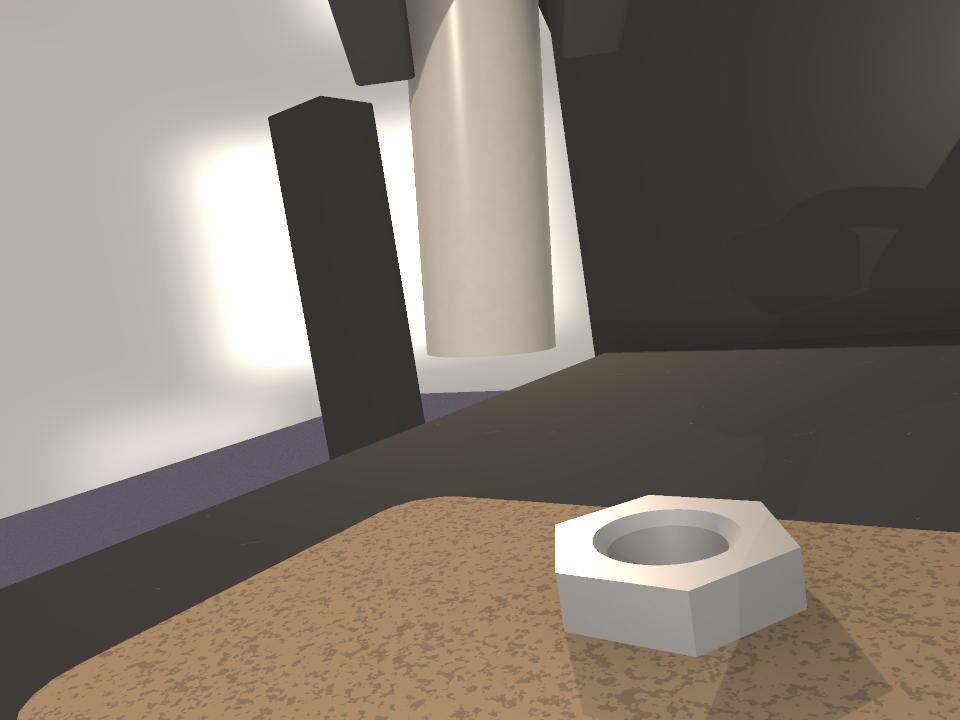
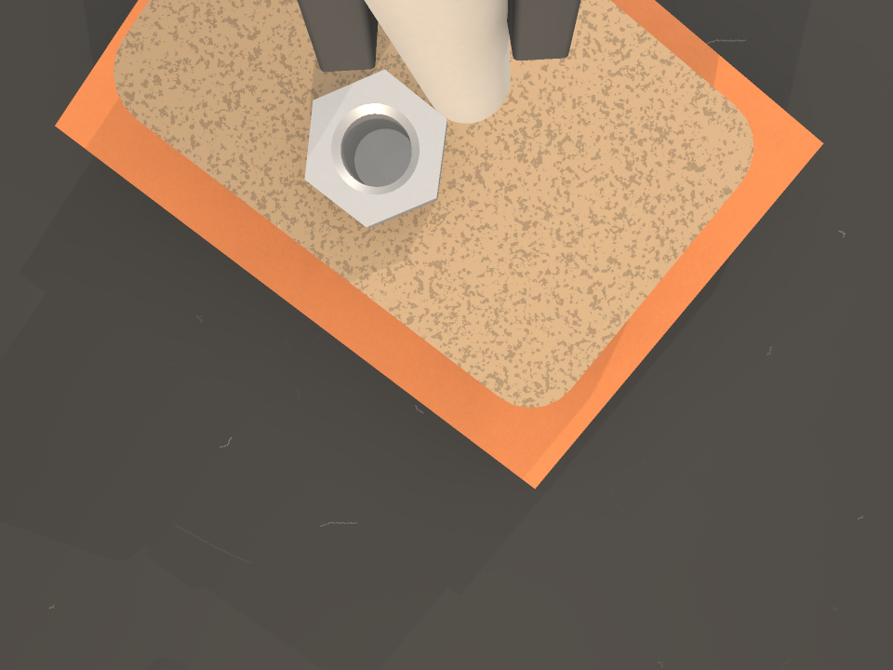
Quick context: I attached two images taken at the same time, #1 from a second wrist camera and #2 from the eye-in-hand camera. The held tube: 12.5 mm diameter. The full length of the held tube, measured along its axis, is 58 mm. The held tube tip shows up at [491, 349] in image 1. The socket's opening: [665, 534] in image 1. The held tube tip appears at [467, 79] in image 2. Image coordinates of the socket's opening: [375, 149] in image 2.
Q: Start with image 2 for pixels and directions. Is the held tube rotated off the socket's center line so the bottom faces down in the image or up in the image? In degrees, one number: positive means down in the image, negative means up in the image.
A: -0.1

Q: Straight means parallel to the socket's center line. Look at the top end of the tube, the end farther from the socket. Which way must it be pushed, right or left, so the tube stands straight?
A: Right

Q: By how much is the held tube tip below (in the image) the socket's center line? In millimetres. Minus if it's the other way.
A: -7.0
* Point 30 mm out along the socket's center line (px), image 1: [630, 264]
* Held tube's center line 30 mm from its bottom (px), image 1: [471, 27]
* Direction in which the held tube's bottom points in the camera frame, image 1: [0.06, 0.99, 0.11]
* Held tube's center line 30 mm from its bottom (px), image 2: [446, 12]
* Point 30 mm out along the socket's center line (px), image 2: [350, 122]
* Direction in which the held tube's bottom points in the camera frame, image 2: [0.10, -0.15, 0.98]
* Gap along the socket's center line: 24.0 mm
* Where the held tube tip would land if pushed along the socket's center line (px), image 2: [464, 109]
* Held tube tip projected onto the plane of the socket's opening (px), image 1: [527, 584]

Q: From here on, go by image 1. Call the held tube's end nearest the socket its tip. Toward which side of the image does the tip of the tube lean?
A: Left

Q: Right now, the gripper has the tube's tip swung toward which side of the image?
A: Left

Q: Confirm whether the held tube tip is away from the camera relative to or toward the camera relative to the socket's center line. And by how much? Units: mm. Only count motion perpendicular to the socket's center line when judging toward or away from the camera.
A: Toward, 9.2 mm

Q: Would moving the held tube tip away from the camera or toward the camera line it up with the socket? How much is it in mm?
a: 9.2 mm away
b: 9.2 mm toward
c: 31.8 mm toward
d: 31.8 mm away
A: a
